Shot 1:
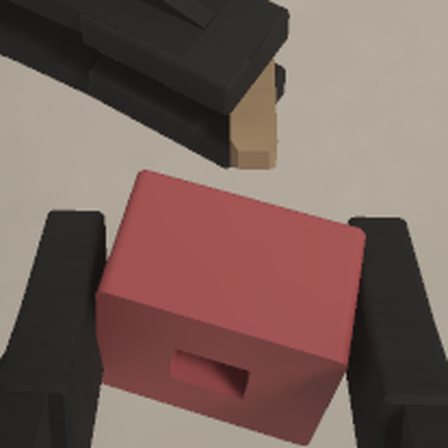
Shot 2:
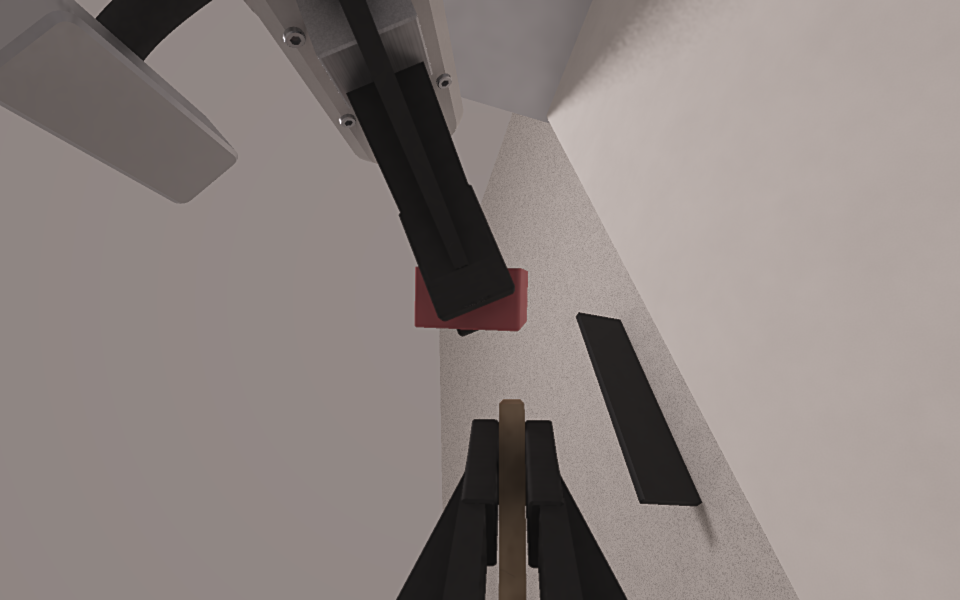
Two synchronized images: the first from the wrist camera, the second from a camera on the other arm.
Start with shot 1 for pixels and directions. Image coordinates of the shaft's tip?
[253, 160]
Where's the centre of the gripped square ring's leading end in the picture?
[238, 251]
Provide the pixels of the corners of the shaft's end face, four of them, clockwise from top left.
[238, 151], [269, 151], [269, 169], [238, 169]
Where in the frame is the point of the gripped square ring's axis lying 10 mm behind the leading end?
[217, 338]
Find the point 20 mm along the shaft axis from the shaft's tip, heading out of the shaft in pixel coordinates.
[256, 307]
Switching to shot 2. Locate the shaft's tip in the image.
[511, 399]
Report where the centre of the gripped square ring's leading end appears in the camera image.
[475, 324]
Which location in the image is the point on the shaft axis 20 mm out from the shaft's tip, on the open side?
[511, 317]
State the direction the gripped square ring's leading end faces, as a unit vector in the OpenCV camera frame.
[-0.02, 1.00, 0.04]
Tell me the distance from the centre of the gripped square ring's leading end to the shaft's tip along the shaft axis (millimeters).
18.0 mm
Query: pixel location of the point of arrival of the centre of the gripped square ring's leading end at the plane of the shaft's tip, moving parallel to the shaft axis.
[474, 399]
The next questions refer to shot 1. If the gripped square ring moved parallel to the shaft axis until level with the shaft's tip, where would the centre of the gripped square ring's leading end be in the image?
[238, 118]
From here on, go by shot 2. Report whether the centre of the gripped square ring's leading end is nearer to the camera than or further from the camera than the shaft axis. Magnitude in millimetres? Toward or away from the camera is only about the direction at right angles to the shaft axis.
Nearer, 1.7 mm
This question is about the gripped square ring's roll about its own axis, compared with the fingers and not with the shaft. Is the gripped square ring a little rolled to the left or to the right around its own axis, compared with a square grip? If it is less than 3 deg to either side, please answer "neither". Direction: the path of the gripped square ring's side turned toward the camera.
Left
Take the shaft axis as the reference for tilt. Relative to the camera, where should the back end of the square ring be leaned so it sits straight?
Away from the camera
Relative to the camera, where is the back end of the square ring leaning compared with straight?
Toward the camera
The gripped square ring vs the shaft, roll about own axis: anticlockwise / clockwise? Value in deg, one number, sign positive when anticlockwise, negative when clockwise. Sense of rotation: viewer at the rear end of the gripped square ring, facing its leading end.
-6
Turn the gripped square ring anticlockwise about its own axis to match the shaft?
Yes
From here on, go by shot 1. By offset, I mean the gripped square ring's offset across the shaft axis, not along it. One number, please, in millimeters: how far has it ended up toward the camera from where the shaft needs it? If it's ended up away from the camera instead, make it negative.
+9.0 mm
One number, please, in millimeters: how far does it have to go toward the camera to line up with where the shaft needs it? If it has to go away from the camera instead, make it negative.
-9.0 mm
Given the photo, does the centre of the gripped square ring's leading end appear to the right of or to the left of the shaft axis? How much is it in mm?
Left, 1.9 mm
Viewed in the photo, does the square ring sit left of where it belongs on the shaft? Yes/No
Yes
